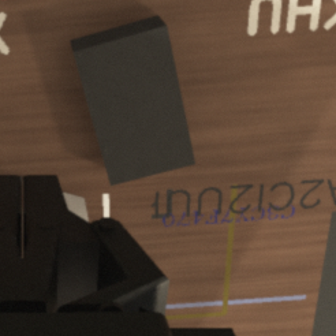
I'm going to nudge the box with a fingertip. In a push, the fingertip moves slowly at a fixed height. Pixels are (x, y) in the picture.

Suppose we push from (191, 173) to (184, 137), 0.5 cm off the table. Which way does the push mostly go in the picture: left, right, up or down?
up

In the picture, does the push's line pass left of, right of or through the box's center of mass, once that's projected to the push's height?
Right of it

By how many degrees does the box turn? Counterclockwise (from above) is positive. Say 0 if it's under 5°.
9
